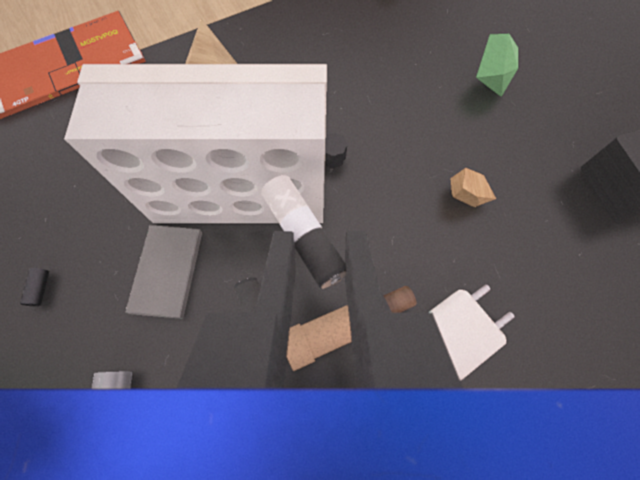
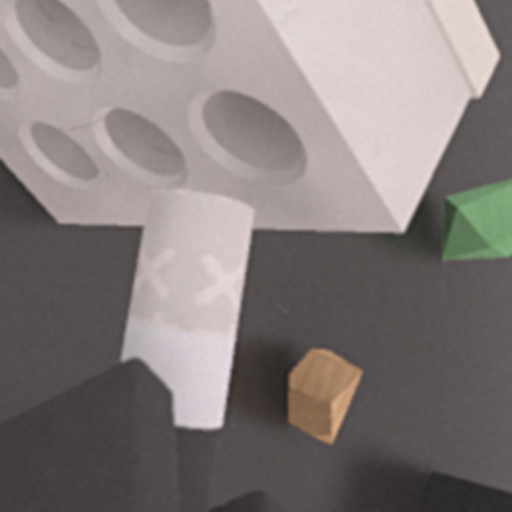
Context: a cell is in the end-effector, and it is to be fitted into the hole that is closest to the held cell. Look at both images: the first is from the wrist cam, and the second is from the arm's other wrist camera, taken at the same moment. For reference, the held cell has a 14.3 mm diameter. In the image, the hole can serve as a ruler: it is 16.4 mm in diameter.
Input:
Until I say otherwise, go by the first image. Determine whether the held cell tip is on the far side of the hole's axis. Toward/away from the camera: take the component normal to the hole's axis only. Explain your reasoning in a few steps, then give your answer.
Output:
The first image: tip at (275, 185), hole at (281, 161)
The second image: tip at (202, 199), hole at (245, 139)
Let g be the gap along the axis, d the offset away from the first image's camera, and s the offset to the right in the first image
s ≈ -2.2 mm
In the first image it looks 10.8 mm out along the axis: 0.84 g + 0.54 d = 10.8
In the second image it looks -0.3 mm across the axis (right is positive): -0.68 d + 0.74 s = -0.3
Solving: g = 14.1 mm, d = -2.0 mm
=> No
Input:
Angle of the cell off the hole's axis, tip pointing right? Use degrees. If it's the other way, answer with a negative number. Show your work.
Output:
Tip at (275, 185)
50 mm back along its center line: (335, 279)
If it were straight, that would be at (269, 296)
The difference has a component of 64.7 px right
At about 2.49 px/mm, that's 64.7 / 2.49 = 26.0 mm
Its rear end leans asin(26.0 / 50) = 31° that way, so its tip points left
=> -31
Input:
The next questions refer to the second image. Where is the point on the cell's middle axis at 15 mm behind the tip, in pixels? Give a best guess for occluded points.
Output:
(184, 309)
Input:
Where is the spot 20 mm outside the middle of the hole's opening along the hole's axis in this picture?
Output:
(177, 241)
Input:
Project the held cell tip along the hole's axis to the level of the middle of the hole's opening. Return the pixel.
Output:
(249, 129)
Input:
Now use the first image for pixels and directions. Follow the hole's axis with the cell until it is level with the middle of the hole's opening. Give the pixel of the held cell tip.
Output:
(276, 158)
